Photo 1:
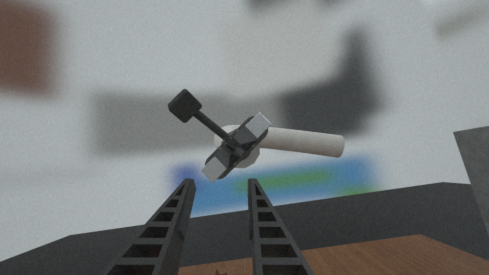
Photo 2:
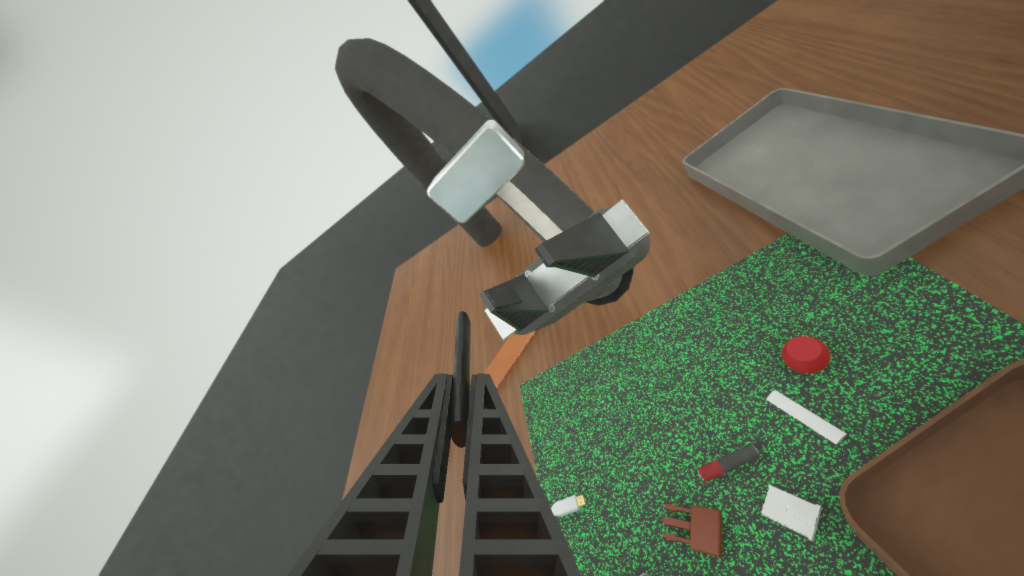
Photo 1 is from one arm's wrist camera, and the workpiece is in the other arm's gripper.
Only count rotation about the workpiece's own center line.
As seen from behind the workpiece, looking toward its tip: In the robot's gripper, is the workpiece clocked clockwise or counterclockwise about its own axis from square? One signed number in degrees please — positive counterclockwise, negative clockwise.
0
